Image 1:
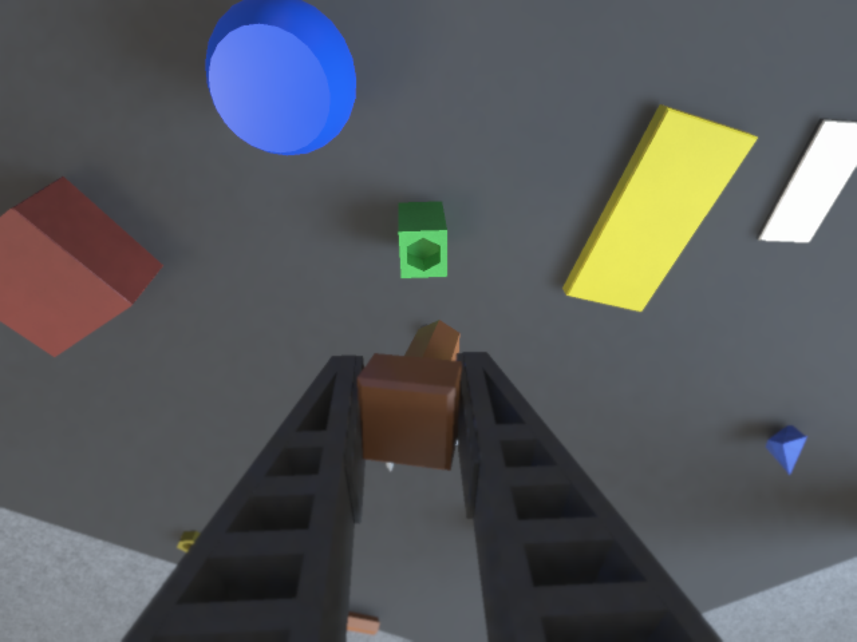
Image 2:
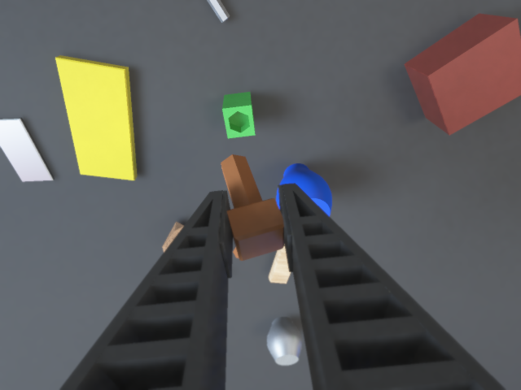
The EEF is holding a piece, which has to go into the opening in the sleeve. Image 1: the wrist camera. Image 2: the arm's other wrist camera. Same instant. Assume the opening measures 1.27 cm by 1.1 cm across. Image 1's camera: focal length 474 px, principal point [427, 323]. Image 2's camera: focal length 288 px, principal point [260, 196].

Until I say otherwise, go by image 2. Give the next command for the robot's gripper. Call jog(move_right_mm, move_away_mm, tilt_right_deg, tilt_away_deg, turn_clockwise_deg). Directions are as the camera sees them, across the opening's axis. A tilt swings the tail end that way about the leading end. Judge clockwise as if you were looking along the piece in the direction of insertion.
jog(2.0, -0.2, -15, -14, -1)
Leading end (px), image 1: [438, 342]
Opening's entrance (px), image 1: [423, 254]
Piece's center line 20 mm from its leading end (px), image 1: [424, 377]
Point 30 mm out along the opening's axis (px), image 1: [427, 307]
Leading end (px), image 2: [233, 164]
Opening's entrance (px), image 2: [239, 122]
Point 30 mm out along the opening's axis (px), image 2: [238, 147]
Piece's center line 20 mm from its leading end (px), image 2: [246, 201]
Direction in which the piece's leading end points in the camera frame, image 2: [-0.29, -0.76, 0.58]
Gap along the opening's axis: 45.2 mm
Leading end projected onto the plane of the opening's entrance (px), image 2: [235, 122]
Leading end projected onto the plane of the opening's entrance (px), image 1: [429, 255]
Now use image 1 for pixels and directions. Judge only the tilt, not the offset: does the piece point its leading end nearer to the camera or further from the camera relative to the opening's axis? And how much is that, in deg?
18° further
